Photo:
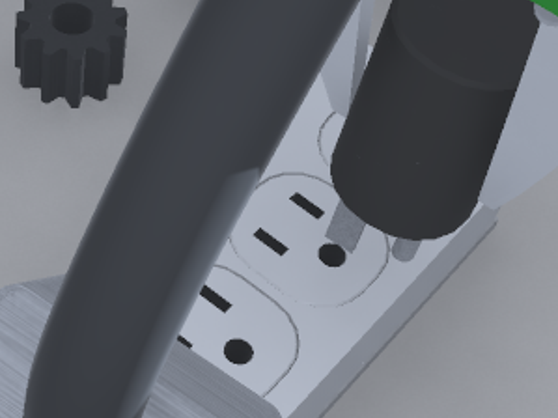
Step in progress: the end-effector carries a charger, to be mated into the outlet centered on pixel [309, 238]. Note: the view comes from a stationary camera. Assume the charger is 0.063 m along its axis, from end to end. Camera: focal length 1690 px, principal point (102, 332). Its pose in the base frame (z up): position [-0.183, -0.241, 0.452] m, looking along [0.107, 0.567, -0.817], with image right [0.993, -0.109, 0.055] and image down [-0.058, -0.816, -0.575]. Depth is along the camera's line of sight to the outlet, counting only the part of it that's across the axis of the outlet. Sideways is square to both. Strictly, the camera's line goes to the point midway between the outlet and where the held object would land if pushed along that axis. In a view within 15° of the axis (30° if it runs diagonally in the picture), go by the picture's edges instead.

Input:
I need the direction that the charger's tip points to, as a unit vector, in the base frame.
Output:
[-0.06, 0.06, -1.00]
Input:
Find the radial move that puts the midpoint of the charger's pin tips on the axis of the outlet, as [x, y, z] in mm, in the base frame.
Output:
[-11.4, 5.0, 1.0]
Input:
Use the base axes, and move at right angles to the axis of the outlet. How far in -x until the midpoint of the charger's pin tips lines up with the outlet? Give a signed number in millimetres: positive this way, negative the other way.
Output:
11.4
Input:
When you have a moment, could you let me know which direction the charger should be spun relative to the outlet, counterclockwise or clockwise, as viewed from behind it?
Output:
Clockwise
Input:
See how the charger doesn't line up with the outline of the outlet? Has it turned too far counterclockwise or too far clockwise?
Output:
counterclockwise
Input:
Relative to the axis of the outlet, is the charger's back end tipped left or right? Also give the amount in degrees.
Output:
0°
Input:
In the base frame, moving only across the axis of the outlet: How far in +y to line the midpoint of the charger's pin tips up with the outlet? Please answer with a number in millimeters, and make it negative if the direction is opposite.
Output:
5.0
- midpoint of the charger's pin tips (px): (377, 237)
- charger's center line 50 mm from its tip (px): (452, 73)
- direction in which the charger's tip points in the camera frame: [-0.12, 0.52, 0.84]
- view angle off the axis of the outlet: 38°
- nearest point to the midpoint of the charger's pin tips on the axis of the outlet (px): (317, 217)
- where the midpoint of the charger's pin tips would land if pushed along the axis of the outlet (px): (368, 257)
